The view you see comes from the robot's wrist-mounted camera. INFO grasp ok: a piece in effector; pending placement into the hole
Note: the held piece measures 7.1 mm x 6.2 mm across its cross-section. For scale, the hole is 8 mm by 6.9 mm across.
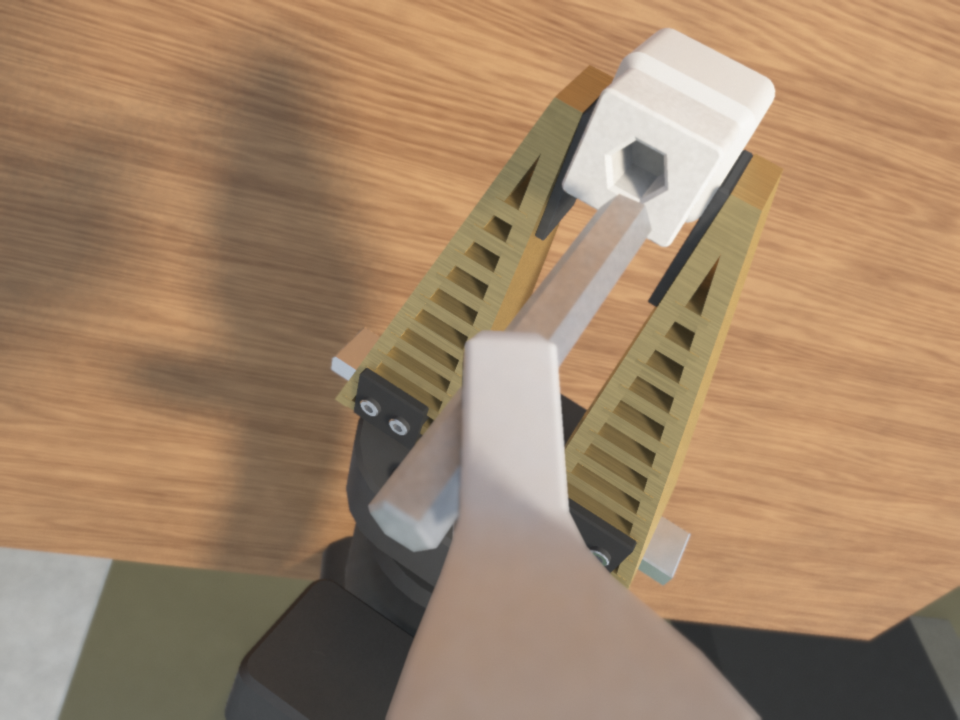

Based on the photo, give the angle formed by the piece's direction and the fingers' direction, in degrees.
31°
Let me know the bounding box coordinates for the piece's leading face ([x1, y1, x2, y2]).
[605, 196, 648, 235]
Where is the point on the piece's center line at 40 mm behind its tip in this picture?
(458, 449)
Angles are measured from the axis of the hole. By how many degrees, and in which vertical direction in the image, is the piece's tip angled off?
9° up
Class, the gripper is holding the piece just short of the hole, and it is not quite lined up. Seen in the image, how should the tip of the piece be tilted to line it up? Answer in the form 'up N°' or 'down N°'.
down 9°
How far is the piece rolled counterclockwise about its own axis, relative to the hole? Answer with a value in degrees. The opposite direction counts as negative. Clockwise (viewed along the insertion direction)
7
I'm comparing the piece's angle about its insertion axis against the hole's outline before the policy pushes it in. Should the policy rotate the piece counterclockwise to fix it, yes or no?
No.
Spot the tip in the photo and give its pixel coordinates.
(627, 216)
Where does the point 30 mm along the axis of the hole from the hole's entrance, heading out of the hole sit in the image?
(540, 285)
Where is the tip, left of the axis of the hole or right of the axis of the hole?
Right
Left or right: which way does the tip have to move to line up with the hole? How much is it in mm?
Left, 1.2 mm
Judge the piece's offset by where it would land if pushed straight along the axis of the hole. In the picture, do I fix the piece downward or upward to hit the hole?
Fix it upward in the picture.
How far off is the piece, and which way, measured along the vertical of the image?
3.3 mm toward the bottom
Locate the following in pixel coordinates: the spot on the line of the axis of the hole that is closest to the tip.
(621, 189)
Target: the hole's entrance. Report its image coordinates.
(636, 172)
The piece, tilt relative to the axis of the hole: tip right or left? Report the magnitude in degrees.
Right, 3°
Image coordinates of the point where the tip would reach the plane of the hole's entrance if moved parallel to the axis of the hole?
(641, 197)
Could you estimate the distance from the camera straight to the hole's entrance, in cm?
9.7 cm
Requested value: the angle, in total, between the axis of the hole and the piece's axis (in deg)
10°
